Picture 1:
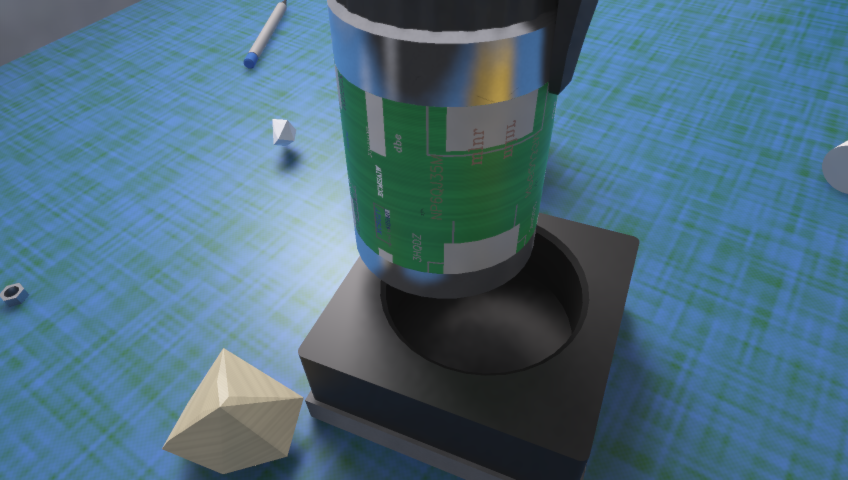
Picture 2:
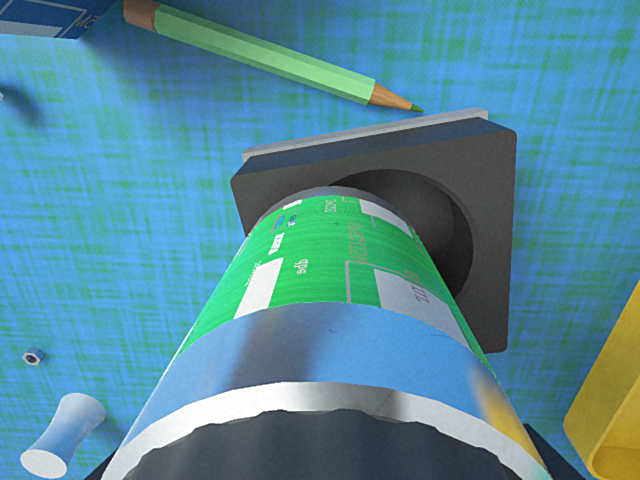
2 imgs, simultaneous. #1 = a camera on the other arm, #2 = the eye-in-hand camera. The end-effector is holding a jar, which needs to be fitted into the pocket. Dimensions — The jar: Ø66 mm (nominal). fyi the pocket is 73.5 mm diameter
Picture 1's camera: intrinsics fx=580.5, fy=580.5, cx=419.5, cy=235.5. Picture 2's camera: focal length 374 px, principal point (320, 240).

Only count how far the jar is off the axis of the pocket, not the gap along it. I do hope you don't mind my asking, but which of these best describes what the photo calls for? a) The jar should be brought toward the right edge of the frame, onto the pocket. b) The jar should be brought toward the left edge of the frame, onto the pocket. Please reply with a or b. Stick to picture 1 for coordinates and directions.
a
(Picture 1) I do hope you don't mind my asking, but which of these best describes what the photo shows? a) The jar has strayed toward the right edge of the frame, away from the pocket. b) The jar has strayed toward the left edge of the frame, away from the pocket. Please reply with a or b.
b
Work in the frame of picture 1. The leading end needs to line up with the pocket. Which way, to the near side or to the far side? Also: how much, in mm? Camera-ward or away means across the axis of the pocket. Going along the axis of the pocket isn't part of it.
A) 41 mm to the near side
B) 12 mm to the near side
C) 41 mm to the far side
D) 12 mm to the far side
B
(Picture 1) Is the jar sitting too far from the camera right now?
Yes
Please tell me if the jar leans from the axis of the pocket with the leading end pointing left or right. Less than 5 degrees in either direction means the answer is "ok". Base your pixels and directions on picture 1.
ok
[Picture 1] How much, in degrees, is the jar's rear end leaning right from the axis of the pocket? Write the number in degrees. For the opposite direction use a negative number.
+1
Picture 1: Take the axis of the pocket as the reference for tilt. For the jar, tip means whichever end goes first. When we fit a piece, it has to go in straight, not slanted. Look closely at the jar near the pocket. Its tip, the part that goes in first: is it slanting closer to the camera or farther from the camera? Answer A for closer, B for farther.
A
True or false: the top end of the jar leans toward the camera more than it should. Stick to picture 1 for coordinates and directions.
False
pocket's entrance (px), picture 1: (483, 283)
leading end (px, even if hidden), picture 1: (444, 235)
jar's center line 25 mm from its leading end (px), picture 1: (445, 182)
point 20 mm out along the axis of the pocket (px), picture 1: (485, 247)
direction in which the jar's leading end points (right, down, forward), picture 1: [0.01, 0.73, 0.68]
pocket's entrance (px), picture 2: (380, 264)
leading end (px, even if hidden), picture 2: (332, 273)
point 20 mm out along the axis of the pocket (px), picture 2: (386, 292)
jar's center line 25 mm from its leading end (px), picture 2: (331, 311)
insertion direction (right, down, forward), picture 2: [0.03, -0.43, 0.90]
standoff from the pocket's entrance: 13 mm
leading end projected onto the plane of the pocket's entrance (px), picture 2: (332, 256)
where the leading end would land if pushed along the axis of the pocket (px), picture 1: (444, 258)
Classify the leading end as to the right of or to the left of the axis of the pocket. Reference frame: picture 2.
left
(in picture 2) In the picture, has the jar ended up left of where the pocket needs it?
Yes
